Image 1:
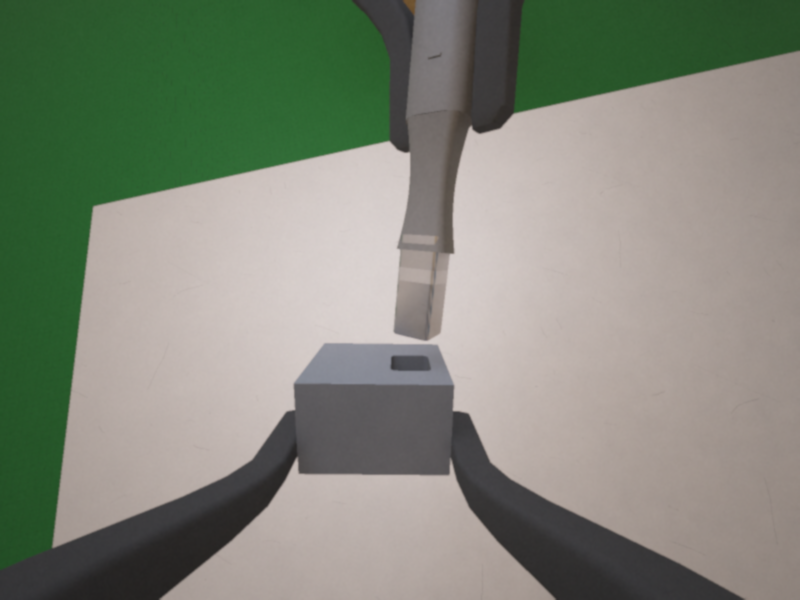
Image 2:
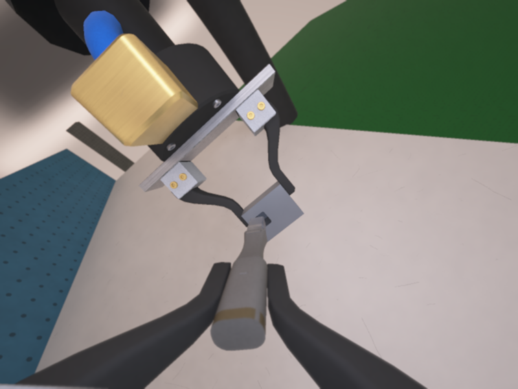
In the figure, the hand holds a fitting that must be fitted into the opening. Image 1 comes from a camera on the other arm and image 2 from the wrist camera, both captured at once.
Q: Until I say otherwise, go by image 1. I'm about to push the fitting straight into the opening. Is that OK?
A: Not yet. Tilt the fitting's tail end 4° to the left, pivoting on its leading end. Roll it 29° anticlockwise, as seen from its tail end. Shift the fitting 1.4 mm to the left and 1.9 mm further from the camera. Then push it straight in.

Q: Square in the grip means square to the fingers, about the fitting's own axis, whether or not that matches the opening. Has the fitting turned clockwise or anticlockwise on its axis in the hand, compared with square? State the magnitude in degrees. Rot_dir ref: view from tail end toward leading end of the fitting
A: 12° anticlockwise
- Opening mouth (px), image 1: (410, 362)
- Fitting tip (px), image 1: (417, 333)
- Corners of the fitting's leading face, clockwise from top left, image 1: (392, 333), (409, 326), (440, 333), (426, 341)
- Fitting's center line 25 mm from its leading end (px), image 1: (429, 216)
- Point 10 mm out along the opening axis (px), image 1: (411, 320)
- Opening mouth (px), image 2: (262, 220)
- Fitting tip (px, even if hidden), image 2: (258, 223)
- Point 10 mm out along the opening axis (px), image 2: (262, 226)
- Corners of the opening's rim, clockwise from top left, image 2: (252, 219), (263, 210), (272, 221), (261, 230)
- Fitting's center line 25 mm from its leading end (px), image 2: (254, 244)
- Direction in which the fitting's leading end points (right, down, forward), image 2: [0.07, -0.23, 0.97]
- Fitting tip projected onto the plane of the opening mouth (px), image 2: (258, 219)
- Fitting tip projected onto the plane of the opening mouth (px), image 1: (416, 366)
